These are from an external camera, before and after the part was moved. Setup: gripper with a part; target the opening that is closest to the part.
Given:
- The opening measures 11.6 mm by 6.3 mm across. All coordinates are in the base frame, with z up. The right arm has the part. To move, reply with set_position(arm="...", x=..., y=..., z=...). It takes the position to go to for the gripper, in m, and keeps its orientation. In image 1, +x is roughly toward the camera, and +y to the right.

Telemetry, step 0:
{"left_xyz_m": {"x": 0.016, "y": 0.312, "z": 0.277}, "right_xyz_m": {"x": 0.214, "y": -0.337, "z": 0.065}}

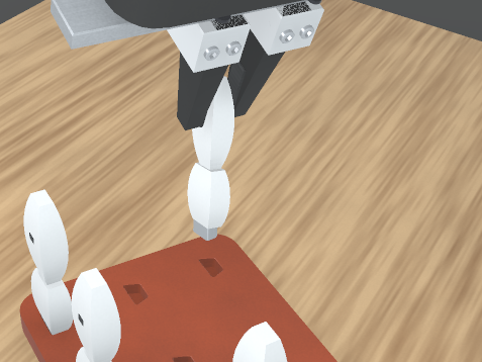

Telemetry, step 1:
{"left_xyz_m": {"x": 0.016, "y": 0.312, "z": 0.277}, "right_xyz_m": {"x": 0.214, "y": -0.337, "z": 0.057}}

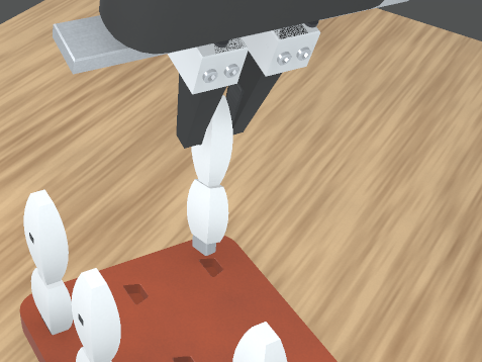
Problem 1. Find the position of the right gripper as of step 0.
{"x": 0.214, "y": -0.337, "z": 0.065}
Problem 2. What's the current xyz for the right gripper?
{"x": 0.214, "y": -0.337, "z": 0.057}
